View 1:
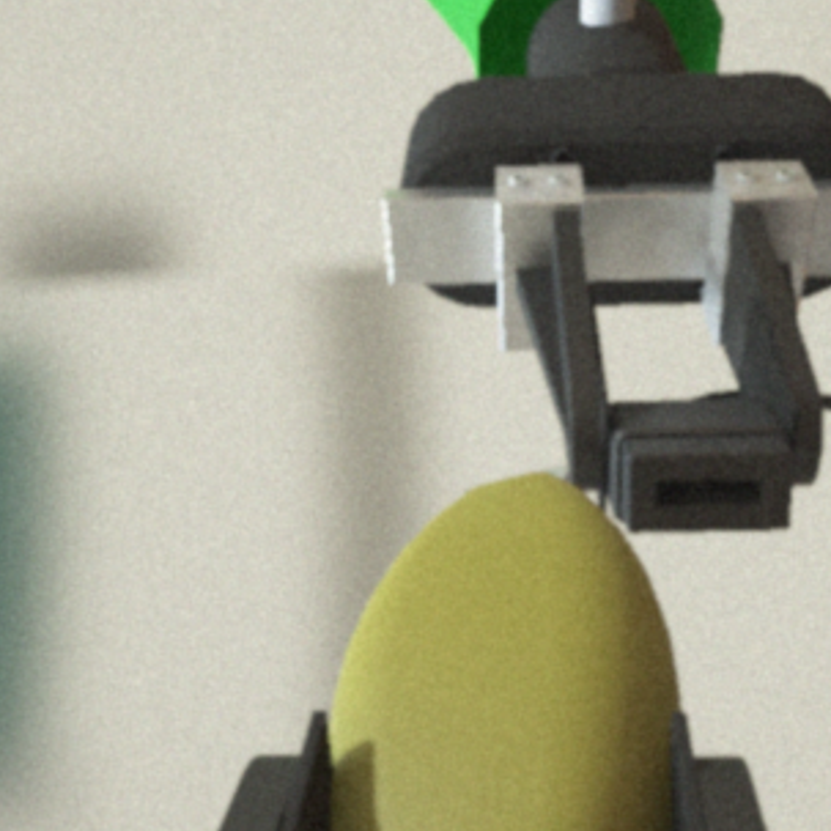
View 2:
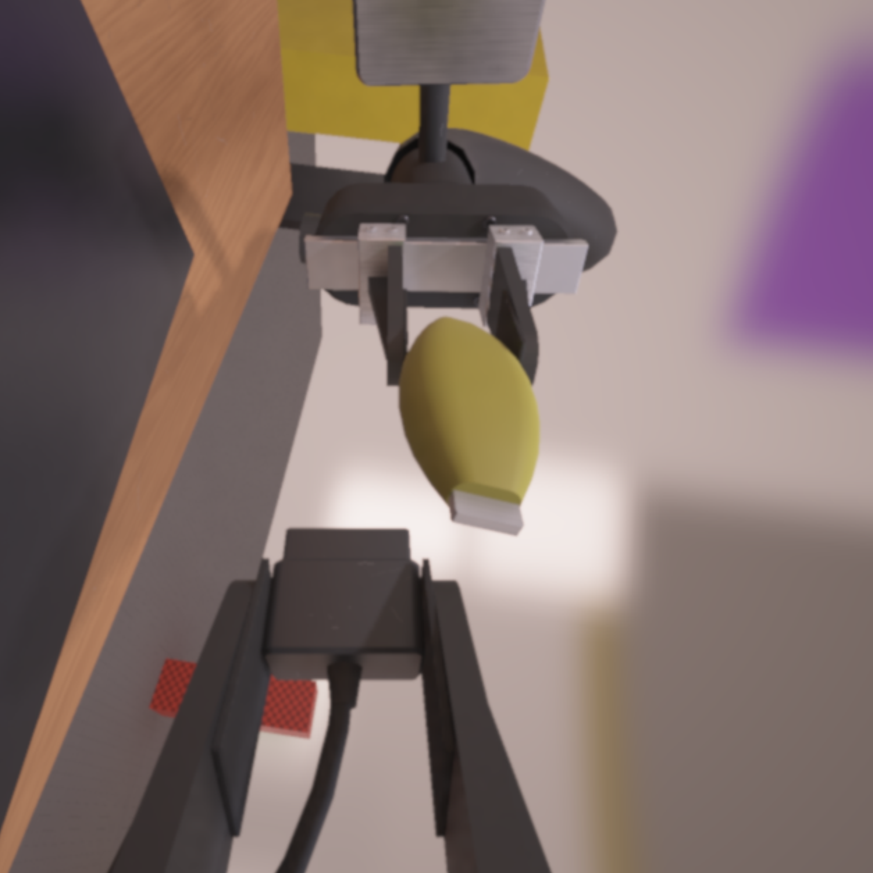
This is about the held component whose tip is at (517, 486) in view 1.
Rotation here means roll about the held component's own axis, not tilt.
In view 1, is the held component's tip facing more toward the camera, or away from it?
away
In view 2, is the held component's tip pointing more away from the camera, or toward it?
toward
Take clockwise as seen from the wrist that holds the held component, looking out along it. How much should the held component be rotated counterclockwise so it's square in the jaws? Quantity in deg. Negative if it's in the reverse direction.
-16
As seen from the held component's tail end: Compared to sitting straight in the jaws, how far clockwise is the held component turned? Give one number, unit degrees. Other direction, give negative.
-16
